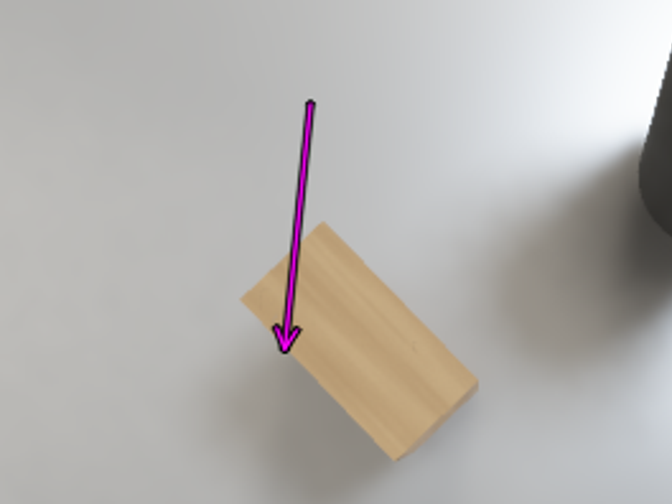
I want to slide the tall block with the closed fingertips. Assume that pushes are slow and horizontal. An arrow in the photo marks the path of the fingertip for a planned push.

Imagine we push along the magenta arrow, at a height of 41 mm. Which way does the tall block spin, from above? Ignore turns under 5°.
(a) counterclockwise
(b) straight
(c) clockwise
a
